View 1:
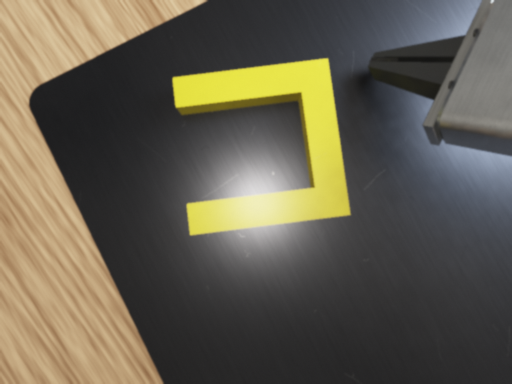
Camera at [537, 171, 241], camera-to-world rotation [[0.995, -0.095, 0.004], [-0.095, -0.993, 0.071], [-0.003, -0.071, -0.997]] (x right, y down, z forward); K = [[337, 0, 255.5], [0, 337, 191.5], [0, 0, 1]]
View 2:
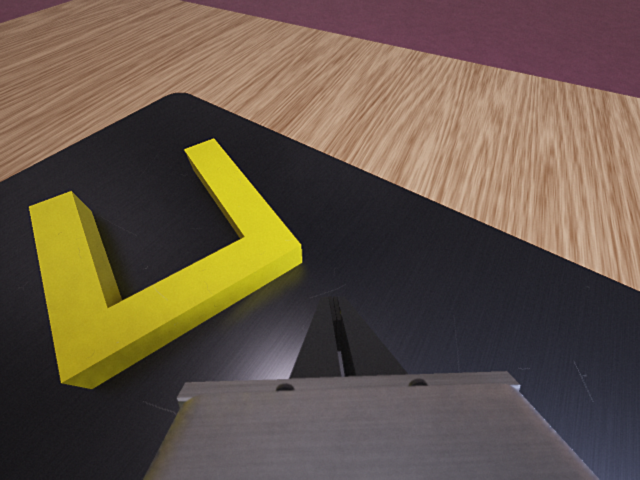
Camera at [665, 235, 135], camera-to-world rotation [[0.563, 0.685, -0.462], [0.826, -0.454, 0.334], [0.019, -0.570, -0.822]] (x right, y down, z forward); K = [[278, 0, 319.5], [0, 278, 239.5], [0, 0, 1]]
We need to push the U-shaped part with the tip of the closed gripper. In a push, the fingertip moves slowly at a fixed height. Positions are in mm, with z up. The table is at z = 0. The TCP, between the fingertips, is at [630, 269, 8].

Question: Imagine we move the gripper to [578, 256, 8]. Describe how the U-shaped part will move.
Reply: It slides, and turns counterclockwise by about 10° (seen from above).

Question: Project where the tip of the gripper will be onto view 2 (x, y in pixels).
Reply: [257, 246]
